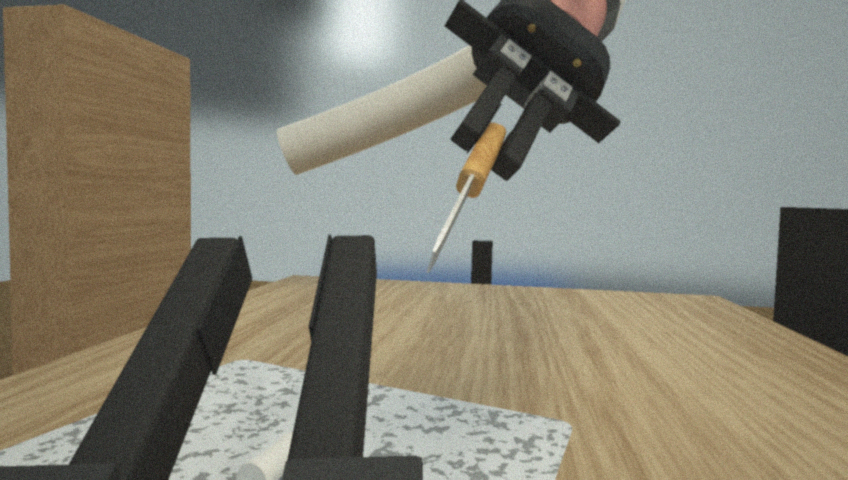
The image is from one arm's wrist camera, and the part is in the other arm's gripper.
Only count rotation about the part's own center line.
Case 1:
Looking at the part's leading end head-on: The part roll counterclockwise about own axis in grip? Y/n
yes
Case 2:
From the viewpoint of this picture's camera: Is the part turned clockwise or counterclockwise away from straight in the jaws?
counterclockwise
